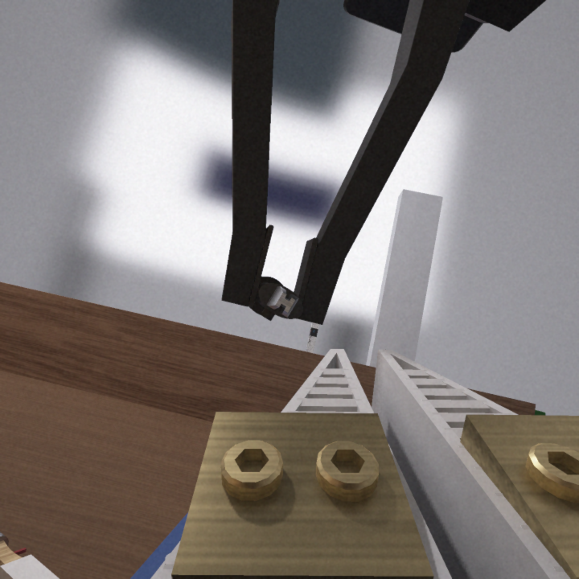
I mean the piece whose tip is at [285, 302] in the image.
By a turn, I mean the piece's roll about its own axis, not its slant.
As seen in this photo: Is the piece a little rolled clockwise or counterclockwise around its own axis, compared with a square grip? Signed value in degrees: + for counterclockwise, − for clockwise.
-17.3
